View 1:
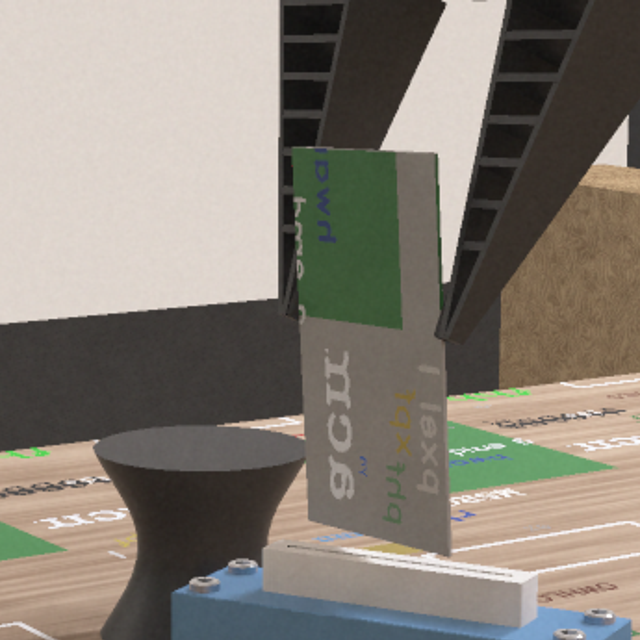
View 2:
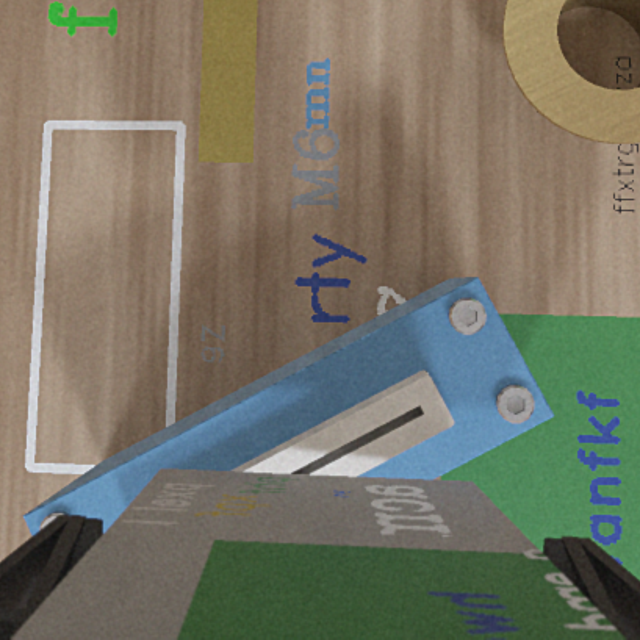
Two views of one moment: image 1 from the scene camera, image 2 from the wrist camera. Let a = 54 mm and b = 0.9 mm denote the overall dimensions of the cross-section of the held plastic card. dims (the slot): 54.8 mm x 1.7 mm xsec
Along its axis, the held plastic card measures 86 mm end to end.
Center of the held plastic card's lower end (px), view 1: (377, 538)
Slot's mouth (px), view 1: (398, 560)
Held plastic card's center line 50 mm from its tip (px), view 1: (368, 314)
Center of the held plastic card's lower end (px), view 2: (316, 477)
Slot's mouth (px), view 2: (286, 481)
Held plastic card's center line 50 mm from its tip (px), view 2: (321, 553)
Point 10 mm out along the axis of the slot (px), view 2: (281, 493)
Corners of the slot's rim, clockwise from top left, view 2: (151, 546), (416, 406), (421, 415), (155, 555)
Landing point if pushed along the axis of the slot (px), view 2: (317, 472)
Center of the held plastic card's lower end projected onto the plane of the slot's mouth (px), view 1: (377, 556)
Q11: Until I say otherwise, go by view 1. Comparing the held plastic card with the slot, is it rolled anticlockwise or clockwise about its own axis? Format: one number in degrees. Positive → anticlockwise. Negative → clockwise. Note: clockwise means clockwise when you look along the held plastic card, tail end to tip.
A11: -30
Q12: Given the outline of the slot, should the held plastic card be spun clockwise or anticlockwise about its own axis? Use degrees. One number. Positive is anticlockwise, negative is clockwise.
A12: +30
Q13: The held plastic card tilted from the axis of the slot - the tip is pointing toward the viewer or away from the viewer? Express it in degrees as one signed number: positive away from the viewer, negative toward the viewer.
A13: -2
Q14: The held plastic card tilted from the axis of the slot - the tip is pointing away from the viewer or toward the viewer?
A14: Toward
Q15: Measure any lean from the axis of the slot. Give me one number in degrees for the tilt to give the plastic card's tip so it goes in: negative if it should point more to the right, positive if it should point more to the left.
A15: +3°
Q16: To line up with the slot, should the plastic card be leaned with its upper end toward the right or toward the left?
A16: Its upper end should be leaned toward the right.
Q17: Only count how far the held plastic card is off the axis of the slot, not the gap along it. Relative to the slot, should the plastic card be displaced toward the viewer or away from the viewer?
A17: Toward the viewer
